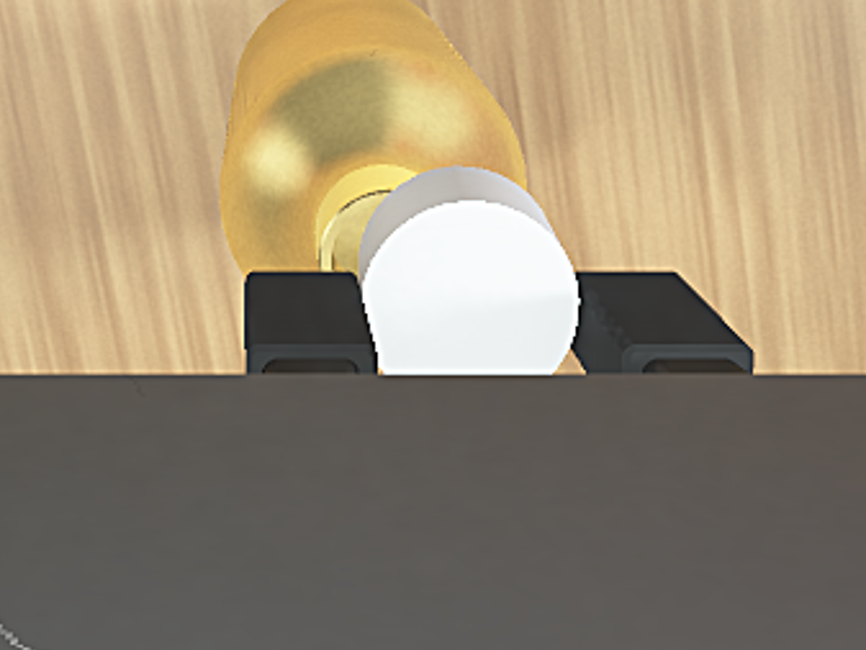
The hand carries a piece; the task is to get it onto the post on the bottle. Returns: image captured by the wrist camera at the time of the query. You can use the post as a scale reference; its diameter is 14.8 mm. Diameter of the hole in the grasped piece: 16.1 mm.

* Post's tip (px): (389, 259)
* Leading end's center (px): (456, 262)
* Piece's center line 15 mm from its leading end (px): (467, 301)
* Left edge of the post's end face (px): (318, 259)
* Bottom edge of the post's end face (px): (388, 328)
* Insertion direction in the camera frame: [0.02, -0.25, 0.97]
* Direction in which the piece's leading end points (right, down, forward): [0.05, -0.25, 0.97]
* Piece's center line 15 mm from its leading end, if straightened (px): (472, 301)
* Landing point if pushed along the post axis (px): (447, 239)

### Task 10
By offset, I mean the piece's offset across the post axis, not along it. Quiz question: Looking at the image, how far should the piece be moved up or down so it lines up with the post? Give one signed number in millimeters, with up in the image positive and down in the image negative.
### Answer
-2 mm

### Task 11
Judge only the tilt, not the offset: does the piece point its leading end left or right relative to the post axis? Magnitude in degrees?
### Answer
Right, 2°

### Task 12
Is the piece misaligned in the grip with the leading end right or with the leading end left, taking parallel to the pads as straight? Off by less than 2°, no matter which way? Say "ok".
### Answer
Right

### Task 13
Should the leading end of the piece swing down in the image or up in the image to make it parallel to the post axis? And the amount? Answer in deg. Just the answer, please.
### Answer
0°

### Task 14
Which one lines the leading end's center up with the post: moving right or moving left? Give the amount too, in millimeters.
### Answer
Left, 6 mm

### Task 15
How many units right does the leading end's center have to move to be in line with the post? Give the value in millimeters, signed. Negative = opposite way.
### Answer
-6
